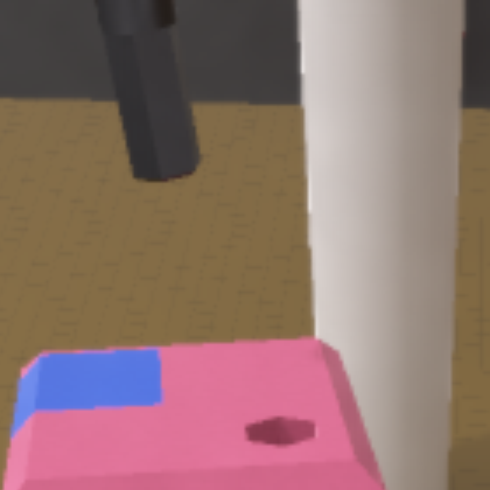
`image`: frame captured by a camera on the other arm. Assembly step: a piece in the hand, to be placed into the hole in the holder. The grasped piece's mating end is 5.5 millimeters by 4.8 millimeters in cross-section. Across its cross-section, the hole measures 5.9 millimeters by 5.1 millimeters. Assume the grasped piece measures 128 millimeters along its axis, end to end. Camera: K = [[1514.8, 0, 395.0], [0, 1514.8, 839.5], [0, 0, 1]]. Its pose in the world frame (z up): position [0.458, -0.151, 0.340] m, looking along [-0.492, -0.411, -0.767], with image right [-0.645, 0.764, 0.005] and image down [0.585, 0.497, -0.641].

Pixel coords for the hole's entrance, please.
[281, 431]
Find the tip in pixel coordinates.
[168, 173]
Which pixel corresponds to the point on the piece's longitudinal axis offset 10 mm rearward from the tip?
[139, 26]
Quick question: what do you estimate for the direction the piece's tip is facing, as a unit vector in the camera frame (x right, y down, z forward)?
[0.11, 0.78, 0.62]
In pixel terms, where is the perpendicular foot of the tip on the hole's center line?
[270, 232]
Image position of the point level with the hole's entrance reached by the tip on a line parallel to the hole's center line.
[184, 354]
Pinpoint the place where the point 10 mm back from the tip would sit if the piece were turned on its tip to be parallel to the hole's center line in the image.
[154, 24]
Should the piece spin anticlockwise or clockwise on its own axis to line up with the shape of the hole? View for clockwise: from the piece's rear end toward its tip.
anticlockwise
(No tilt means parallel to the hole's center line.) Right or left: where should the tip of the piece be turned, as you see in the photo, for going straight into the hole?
left
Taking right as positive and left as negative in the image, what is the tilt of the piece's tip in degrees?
6°
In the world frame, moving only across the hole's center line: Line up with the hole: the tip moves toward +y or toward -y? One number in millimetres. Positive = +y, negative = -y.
17.1
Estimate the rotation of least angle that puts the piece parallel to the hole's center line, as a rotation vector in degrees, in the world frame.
[-3, -5, -1]
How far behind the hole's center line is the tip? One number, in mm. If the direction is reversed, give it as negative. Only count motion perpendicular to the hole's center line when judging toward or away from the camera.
17.5
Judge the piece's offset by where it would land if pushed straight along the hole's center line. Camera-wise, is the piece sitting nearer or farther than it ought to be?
farther
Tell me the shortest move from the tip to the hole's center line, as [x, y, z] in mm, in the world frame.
[6.6, 17.1, 4.0]
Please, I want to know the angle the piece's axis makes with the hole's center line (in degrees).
6
